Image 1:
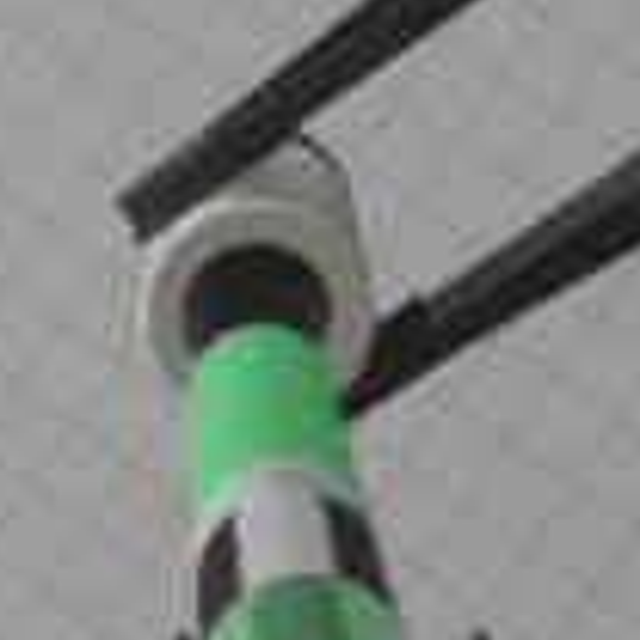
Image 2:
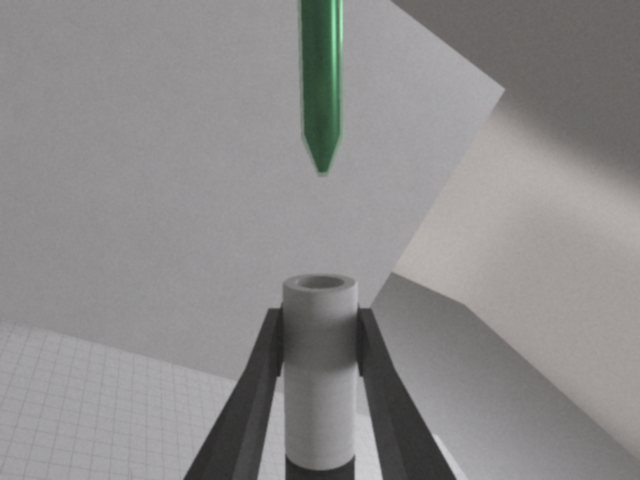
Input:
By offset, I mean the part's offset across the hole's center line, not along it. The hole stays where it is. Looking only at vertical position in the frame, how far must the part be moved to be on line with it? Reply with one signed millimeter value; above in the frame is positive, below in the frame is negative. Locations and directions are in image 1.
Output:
-0.7 mm
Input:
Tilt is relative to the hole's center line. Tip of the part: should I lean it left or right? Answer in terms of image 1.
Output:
Right.
